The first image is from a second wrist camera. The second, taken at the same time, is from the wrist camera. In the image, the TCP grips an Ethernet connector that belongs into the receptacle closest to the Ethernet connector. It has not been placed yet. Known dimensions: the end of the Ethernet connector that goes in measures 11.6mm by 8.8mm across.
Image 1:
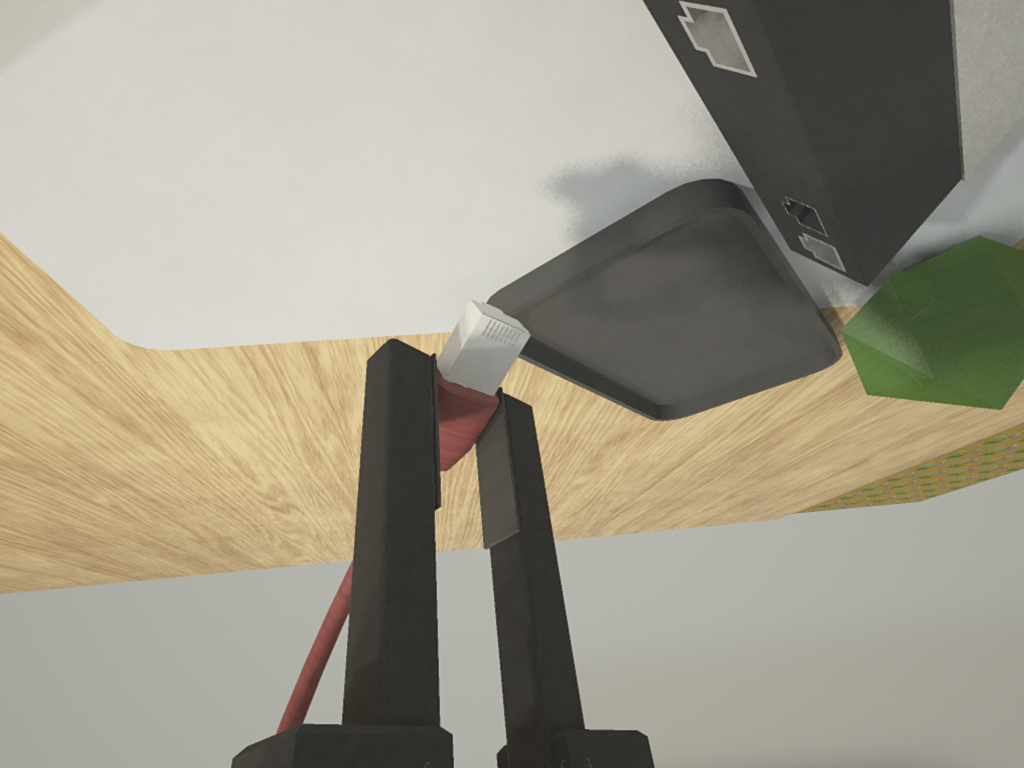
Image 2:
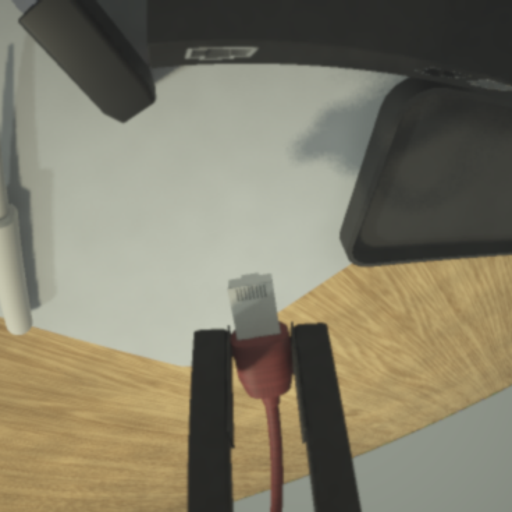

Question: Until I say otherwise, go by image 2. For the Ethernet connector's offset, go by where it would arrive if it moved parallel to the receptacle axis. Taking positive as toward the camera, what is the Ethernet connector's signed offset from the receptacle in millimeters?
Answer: -11.5 mm

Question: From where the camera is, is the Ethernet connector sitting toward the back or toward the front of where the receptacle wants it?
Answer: back

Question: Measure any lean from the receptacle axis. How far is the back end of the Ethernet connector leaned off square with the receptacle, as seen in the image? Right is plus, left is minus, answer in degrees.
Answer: 6°

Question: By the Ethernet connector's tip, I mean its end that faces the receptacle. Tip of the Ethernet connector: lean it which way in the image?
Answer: Right

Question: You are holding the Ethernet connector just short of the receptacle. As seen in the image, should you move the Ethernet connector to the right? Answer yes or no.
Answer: No
